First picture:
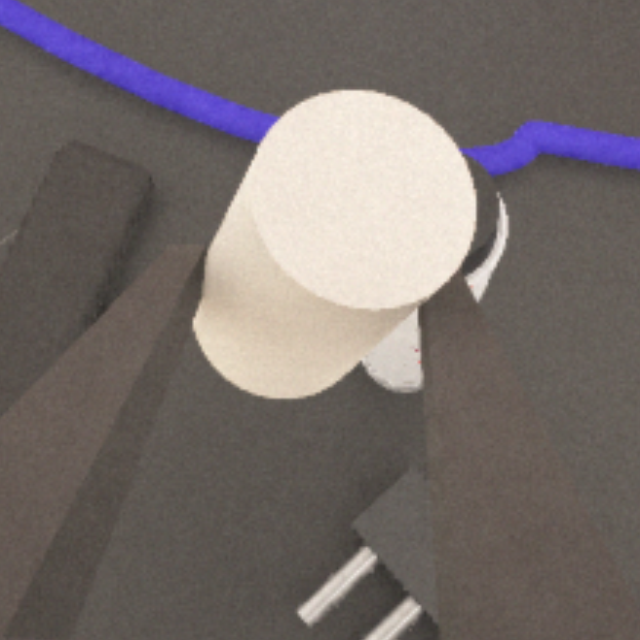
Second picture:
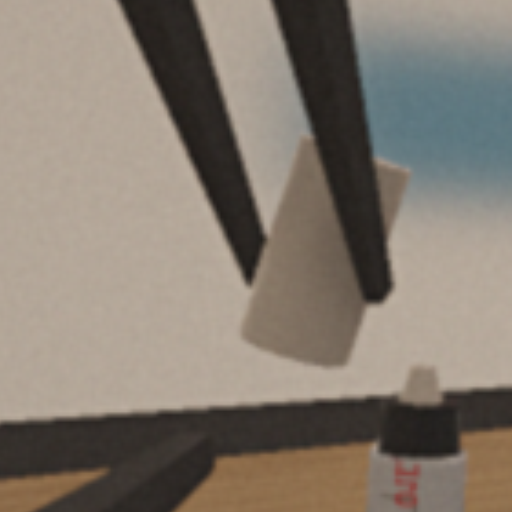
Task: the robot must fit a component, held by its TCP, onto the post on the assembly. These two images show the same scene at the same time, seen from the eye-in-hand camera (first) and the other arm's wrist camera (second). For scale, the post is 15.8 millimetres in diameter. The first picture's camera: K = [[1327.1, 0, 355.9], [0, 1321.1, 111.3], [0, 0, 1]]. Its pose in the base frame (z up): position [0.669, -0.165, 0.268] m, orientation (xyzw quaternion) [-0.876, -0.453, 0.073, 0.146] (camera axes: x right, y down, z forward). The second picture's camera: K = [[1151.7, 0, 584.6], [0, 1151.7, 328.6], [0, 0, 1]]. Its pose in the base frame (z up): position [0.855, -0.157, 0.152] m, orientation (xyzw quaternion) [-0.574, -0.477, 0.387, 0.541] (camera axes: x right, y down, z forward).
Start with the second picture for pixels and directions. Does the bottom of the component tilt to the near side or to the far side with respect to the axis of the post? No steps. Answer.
Far side
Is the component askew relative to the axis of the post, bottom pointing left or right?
Left
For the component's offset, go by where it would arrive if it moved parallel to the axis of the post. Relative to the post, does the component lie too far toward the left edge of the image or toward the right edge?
It lies too far toward the left edge.
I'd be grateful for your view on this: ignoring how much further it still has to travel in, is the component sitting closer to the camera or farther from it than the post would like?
closer
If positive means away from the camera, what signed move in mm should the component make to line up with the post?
+2.5 mm
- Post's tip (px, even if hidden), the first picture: (444, 190)
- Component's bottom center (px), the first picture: (281, 308)
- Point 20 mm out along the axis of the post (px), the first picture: (457, 138)
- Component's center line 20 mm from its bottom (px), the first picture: (321, 254)
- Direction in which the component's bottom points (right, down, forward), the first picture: [-0.25, 0.40, 0.88]
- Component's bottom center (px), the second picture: (293, 348)
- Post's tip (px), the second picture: (423, 366)
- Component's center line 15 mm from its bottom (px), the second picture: (319, 269)
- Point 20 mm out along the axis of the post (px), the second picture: (429, 259)
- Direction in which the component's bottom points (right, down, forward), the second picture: [-0.33, 0.94, 0.11]
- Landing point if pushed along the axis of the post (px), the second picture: (293, 363)
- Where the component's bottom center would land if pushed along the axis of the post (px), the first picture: (282, 313)
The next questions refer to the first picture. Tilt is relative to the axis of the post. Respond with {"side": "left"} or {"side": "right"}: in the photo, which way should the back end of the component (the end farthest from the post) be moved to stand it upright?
{"side": "left"}
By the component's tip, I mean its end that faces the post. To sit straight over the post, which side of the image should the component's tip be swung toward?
Right
